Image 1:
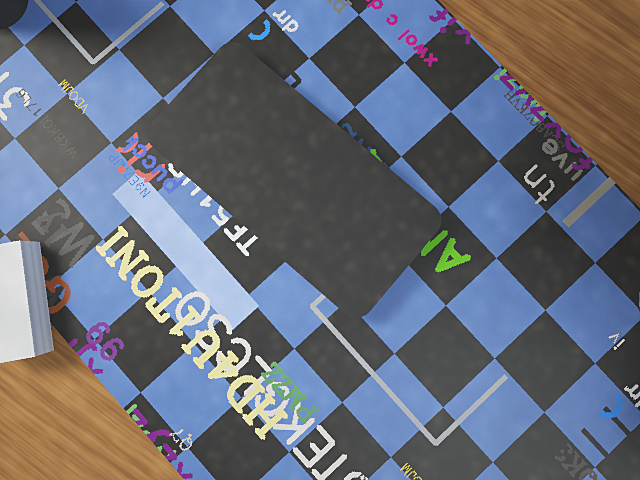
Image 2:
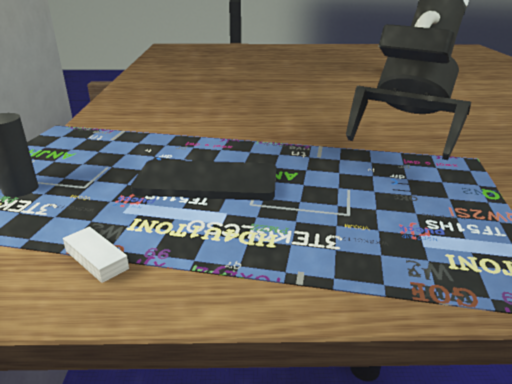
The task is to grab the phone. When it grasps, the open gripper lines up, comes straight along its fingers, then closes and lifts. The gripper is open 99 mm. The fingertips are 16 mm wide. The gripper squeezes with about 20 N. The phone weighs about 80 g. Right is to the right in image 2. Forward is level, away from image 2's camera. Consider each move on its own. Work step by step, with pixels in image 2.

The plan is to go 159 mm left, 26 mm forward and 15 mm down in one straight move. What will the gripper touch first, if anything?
Path of the gripper's tip: [394, 147] to [250, 149]
Height above the table: 37 mm to 22 mm
Nothing is in the way.
Answer: Nothing

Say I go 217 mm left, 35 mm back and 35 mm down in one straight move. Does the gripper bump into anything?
Path of the gripper's tip: [394, 147] to [195, 189]
Height above the table: 37 mm to 2 mm
After 145 mm, a finger hits the phone at [227, 165].
Answer: Yes.

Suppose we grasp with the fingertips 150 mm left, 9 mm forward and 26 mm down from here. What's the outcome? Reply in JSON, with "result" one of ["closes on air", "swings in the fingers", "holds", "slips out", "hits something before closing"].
Open fingertips: [222, 155] and [297, 174]
Their height above the table: 11 mm
Way in: clear.
The fingers overlap it by 6 mm from their tips.
They meet a corner or a slope.
That's too steep for friction to hold.
Answer: {"result": "slips out"}
